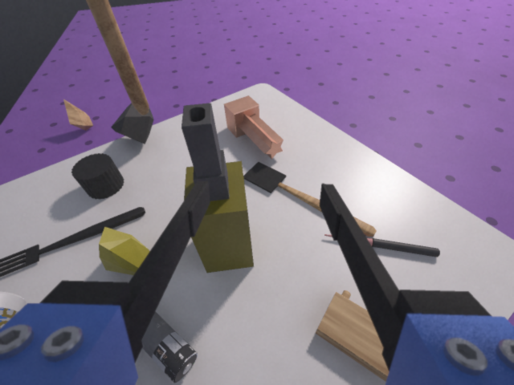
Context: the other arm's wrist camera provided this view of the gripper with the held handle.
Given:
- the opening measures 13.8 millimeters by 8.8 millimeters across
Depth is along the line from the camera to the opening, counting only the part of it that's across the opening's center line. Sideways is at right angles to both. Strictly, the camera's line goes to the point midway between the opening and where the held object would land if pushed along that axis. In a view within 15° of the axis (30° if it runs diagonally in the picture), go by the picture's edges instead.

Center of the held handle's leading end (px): (143, 111)
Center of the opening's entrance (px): (196, 114)
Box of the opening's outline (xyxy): [188, 106, 205, 121]
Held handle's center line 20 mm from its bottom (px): (127, 72)
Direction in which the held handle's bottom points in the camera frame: [0.03, 0.65, 0.76]

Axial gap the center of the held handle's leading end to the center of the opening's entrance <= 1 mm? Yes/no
No
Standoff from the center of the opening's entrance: 5 mm
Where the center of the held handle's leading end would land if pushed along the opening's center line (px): (146, 119)

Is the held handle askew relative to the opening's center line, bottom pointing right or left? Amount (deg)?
0 degrees

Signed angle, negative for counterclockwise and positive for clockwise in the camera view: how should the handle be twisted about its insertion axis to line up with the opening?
29°

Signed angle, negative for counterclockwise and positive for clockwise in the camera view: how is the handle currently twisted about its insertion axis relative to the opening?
-29°

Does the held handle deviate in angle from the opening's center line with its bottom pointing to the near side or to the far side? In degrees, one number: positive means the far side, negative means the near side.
0

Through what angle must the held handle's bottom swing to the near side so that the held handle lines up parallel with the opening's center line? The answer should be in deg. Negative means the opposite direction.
0

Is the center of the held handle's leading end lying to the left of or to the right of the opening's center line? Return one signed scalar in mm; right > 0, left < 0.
-25

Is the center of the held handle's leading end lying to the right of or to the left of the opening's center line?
Left
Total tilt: 0 degrees
